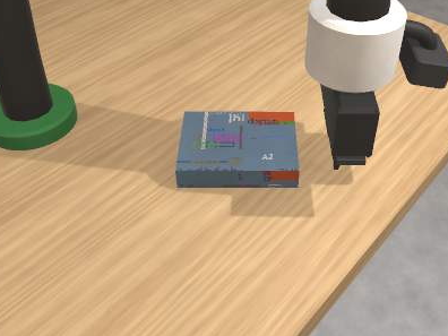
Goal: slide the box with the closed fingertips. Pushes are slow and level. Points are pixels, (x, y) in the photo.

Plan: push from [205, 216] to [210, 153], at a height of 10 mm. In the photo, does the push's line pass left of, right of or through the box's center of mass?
Left of it

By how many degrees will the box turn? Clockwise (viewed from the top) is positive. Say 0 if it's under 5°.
23
